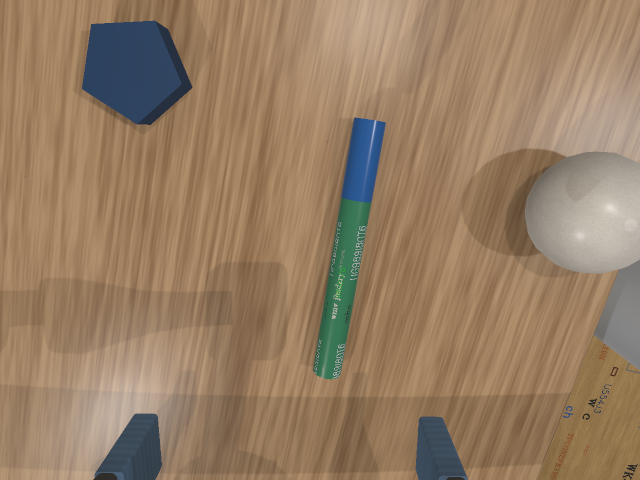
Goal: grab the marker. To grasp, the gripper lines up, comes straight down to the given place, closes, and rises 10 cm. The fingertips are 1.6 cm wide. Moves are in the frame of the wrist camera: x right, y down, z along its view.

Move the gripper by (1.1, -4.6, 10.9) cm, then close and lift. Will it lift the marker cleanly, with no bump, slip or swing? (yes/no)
yes
